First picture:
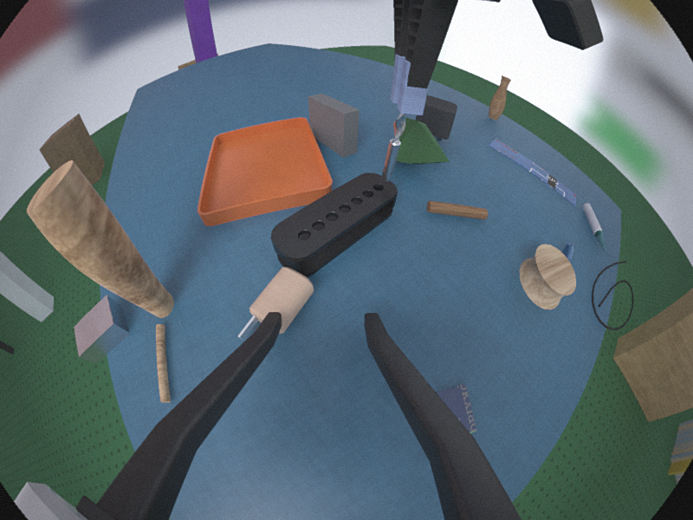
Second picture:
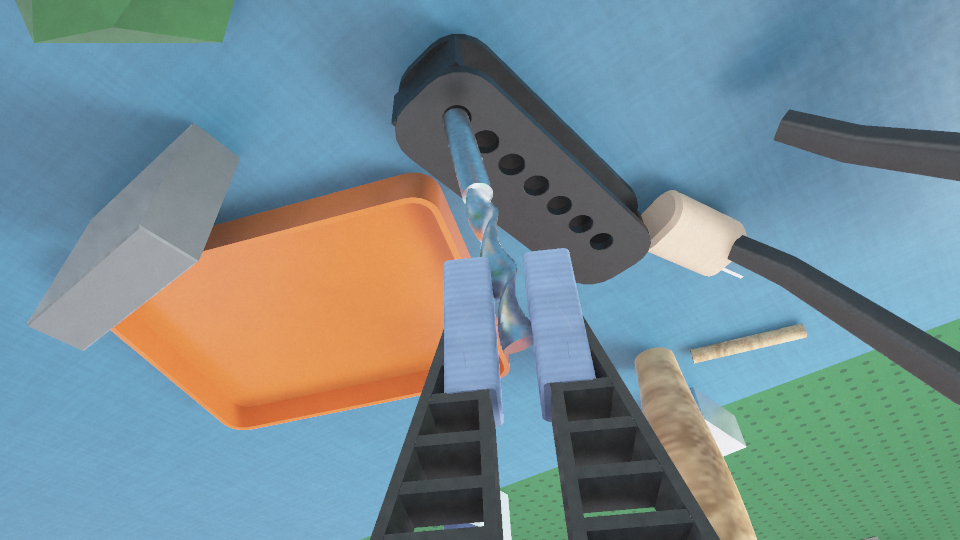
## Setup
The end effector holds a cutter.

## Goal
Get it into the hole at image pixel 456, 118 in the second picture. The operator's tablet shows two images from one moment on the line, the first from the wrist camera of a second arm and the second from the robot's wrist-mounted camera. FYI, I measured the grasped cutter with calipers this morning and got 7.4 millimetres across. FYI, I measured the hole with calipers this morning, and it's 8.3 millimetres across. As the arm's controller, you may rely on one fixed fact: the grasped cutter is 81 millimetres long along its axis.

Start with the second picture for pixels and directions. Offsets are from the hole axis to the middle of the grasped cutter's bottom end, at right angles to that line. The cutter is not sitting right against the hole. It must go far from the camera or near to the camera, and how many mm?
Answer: Far from the camera, by 4.6 mm.
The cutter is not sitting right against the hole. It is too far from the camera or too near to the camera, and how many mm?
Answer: Too near to the camera, by 4.6 mm.
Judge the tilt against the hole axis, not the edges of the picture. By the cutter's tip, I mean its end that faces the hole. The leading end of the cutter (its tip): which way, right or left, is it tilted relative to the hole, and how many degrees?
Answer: Left, 8°
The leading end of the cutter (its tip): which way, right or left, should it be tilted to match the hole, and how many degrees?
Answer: Right, 8°
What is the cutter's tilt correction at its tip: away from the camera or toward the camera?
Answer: The tip needs 2° toward the camera.
